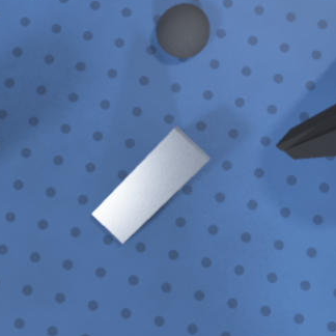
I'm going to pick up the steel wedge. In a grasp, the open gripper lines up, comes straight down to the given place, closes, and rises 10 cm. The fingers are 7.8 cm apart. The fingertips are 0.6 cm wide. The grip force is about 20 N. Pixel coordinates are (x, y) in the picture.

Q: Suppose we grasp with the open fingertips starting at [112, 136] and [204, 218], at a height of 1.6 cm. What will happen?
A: It's held firmly, and lifts cleanly.
